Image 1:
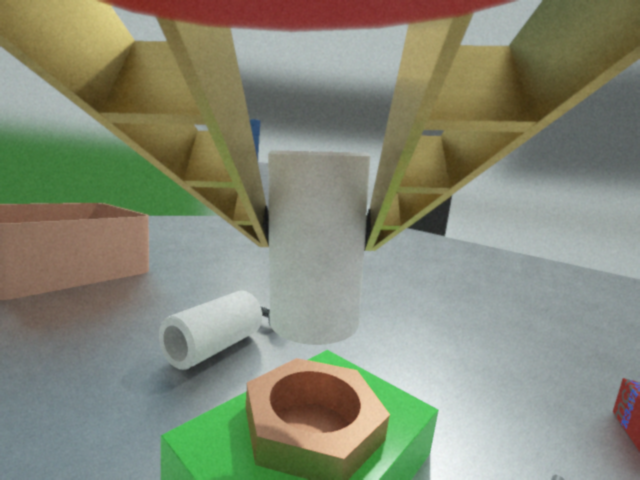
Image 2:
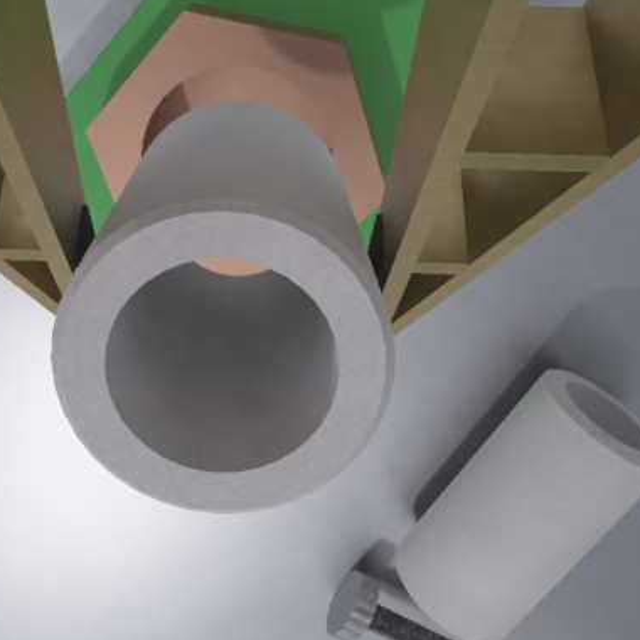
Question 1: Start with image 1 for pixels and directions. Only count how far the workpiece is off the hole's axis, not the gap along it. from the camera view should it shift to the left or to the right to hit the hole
to the right
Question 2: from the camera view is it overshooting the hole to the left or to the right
to the left
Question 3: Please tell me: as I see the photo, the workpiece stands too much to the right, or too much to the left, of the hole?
Too much to the left
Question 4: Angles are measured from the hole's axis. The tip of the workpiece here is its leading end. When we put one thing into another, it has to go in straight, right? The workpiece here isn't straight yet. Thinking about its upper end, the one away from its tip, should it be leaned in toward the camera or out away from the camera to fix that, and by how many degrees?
Out away from the camera, 4 degrees.
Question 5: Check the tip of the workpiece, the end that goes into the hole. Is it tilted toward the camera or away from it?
Away from it
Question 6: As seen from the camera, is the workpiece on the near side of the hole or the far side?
near
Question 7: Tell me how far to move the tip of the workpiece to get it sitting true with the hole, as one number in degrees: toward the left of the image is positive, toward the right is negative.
4°
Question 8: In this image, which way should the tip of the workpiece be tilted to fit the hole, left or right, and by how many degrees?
Left, 4 degrees
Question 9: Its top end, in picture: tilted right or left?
left
